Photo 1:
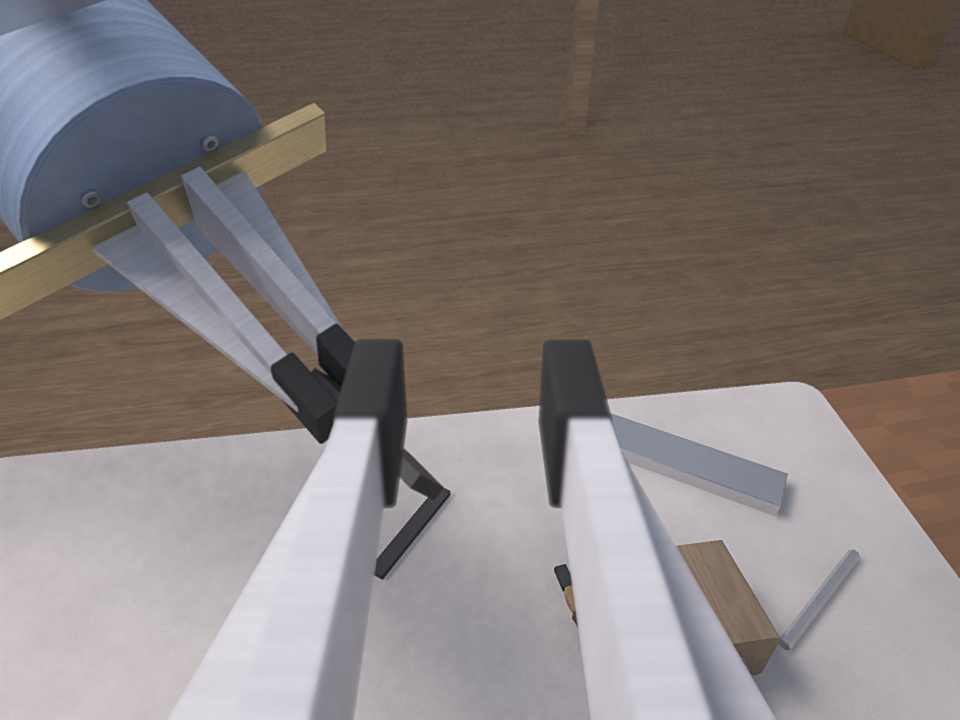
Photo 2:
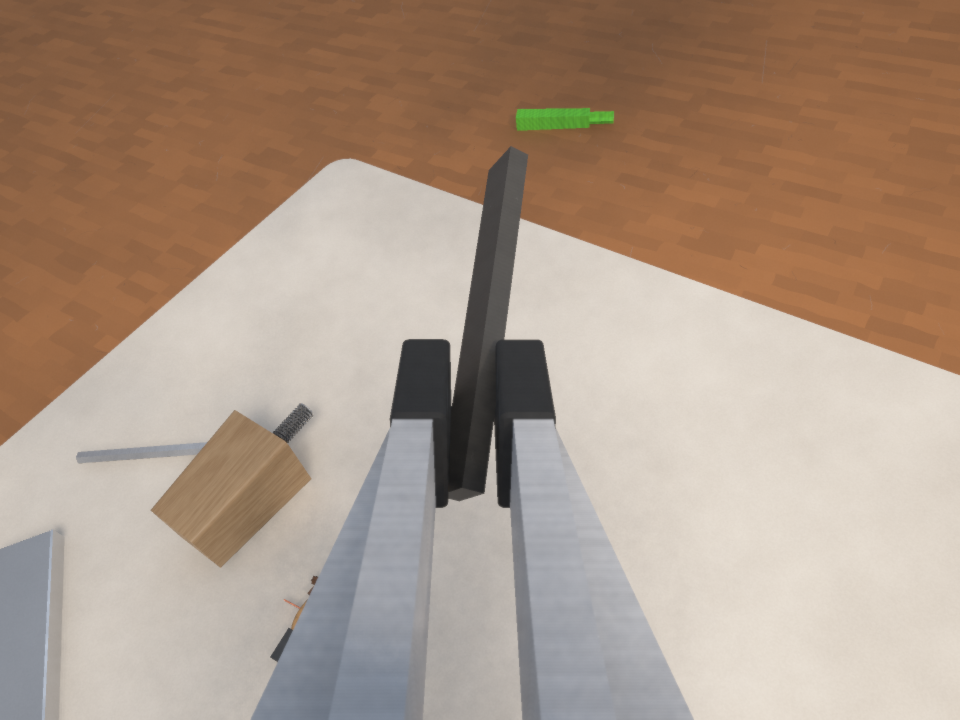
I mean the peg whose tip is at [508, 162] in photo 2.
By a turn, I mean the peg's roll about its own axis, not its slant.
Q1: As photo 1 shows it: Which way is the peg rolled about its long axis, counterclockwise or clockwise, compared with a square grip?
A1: Counterclockwise

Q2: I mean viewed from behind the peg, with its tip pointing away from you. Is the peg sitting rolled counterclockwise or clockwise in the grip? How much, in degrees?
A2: Clockwise, 28°

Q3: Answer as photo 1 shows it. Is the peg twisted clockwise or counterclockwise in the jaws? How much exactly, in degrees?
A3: Counterclockwise, 28°
